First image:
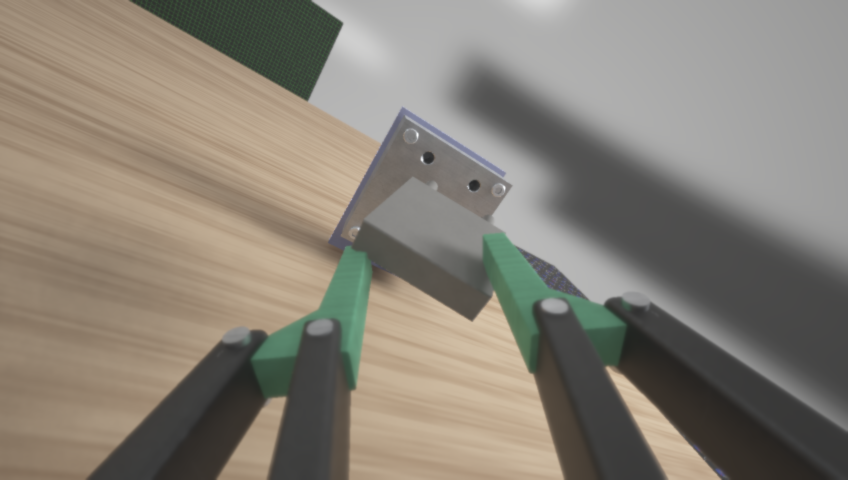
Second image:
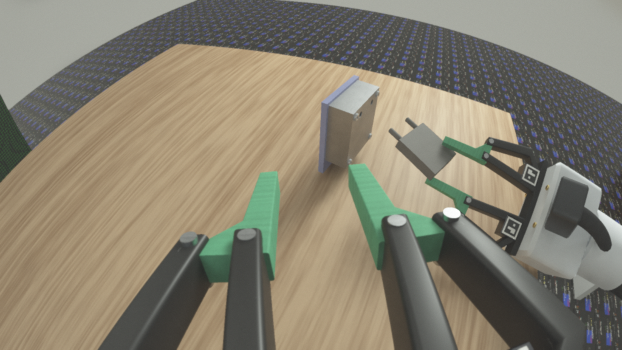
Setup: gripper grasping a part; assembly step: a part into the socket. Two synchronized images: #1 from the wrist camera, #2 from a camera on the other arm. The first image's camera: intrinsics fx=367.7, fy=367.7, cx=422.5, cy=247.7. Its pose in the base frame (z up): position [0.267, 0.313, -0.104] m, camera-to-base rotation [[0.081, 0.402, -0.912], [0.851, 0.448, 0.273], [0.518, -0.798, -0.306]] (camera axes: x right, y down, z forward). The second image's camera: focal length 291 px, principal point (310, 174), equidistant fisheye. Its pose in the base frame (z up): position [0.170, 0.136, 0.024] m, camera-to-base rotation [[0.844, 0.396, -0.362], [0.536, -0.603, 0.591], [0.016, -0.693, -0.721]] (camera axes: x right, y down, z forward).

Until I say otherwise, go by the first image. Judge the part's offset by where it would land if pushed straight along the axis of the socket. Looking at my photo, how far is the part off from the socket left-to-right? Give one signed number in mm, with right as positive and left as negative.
-1.5 mm
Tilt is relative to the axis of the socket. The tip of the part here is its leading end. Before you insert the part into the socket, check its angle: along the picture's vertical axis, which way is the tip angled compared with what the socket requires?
Up
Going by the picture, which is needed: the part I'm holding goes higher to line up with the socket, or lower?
higher
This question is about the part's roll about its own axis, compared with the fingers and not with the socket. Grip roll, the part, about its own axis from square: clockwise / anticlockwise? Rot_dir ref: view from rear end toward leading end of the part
Clockwise
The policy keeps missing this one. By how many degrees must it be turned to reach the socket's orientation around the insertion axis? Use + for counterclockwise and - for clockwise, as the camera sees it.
-4°
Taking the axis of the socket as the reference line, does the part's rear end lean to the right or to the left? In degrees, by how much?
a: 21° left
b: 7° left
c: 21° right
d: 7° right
a
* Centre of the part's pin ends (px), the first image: (460, 203)
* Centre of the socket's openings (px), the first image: (451, 172)
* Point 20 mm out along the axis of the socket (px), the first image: (459, 182)
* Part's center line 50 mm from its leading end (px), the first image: (426, 260)
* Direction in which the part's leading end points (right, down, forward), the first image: [0.28, -0.43, 0.86]
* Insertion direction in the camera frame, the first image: [-0.08, -0.40, 0.91]
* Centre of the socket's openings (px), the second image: (366, 108)
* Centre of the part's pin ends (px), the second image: (398, 124)
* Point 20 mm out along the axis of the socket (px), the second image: (386, 115)
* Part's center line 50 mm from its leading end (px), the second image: (438, 161)
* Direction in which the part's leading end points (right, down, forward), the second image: [-0.63, -0.69, 0.34]
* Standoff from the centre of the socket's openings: 32.7 mm
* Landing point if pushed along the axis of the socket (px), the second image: (366, 112)
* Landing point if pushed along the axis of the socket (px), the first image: (448, 183)
